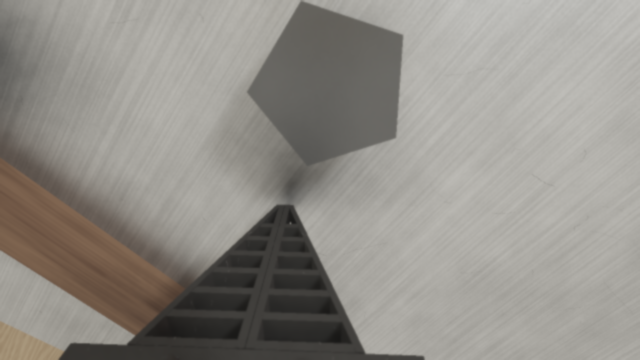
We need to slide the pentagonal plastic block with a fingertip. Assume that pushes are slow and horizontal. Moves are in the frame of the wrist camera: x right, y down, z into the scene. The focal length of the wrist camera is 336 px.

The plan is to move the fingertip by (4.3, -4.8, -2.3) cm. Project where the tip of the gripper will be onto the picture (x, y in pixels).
(384, 99)

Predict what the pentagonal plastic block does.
It slides, and turns counterclockwise by about 30° (seen from above).
